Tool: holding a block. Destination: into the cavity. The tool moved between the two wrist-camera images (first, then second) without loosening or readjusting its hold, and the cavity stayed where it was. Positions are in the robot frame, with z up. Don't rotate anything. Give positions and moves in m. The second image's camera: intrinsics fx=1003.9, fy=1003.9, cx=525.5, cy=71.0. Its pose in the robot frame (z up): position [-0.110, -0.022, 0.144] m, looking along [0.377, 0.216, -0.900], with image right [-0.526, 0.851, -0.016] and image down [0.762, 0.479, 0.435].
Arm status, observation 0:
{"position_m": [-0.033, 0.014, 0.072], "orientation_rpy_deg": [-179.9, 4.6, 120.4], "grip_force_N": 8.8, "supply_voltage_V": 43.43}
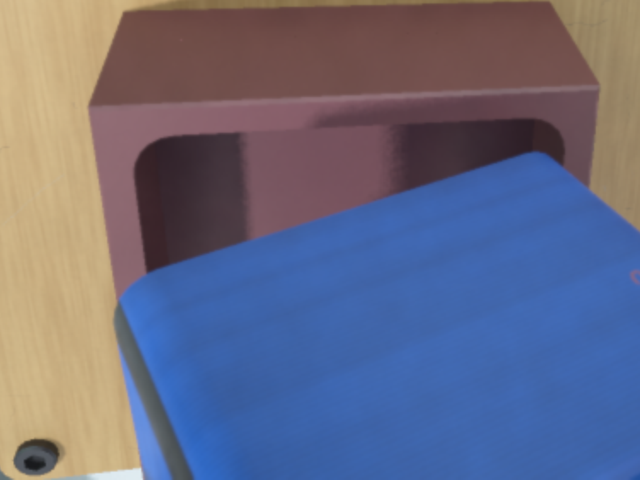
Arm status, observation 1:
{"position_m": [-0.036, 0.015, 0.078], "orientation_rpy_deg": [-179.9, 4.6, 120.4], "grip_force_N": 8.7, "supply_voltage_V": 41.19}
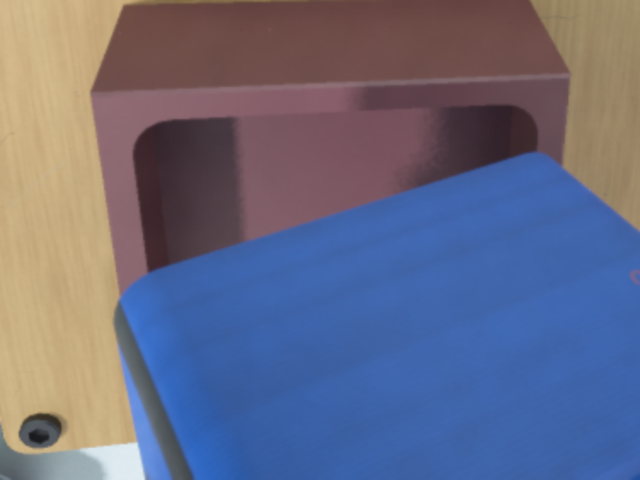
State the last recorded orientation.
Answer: [-179.9, 4.6, 120.4]
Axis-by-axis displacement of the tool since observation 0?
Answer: [-0.003, 0.001, 0.006]
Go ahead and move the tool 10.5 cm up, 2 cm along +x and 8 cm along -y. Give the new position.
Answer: [-0.016, -0.065, 0.183]
